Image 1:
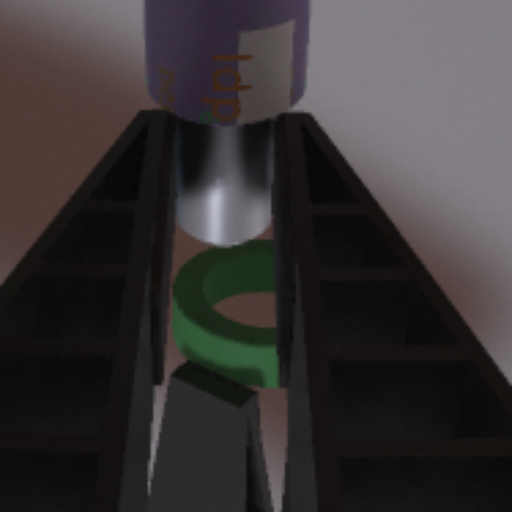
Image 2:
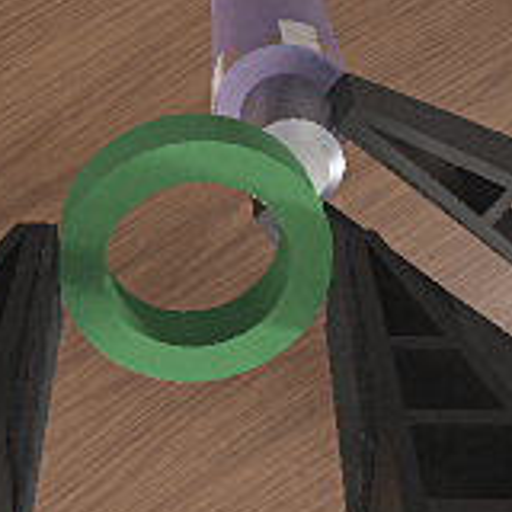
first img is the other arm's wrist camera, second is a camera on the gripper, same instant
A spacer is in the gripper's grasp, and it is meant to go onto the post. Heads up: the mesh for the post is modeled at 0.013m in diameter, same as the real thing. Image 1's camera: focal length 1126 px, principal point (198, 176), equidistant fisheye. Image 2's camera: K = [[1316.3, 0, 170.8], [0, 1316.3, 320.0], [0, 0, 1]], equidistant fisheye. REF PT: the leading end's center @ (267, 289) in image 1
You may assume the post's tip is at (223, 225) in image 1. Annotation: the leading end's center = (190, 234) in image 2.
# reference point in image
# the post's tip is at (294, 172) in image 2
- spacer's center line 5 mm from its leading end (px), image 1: (265, 315)
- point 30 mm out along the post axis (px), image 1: (220, 381)
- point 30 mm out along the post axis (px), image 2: (311, 282)
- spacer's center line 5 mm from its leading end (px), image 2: (195, 255)
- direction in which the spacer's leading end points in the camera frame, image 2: [-0.08, -0.53, 0.85]
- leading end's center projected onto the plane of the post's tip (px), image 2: (192, 164)
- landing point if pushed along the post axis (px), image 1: (273, 180)
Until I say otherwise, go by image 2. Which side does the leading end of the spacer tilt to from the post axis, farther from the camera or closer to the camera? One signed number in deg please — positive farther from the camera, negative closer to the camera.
-3
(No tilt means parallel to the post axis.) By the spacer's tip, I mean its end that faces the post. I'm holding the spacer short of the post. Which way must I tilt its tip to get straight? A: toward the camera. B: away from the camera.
B
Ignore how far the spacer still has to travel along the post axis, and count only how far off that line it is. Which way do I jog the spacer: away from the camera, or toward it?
away
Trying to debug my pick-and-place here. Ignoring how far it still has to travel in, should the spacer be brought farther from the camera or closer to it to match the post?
Farther
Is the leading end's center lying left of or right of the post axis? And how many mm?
12.7 mm left
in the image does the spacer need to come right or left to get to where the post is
right
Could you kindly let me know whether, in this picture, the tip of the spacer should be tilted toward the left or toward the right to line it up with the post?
The tip should be tilted toward the right.
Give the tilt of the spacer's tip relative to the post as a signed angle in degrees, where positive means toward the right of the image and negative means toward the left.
-6°
